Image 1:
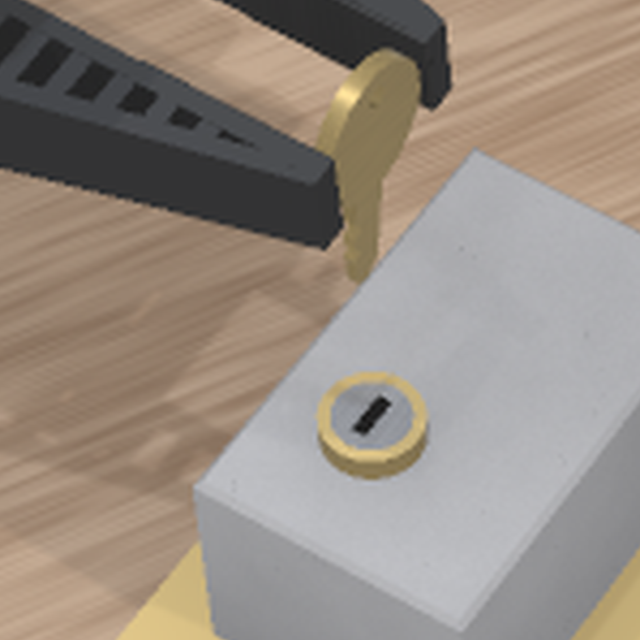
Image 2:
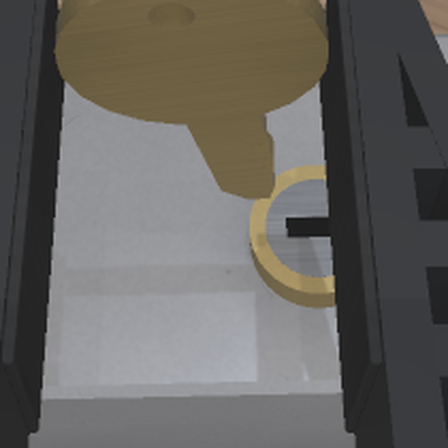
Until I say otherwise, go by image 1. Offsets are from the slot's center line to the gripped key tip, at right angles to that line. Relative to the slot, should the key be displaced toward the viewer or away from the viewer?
Toward the viewer
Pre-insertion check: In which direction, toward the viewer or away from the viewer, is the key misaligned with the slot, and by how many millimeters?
Away from the viewer, 9.1 mm
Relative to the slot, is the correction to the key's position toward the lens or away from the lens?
Toward the lens
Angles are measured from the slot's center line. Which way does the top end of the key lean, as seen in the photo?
Right
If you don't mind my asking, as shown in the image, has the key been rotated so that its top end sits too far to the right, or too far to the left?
Its top end sits 6° too far to the right.
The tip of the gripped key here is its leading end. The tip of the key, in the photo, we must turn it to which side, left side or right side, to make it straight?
right
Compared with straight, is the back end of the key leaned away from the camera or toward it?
Away from the camera
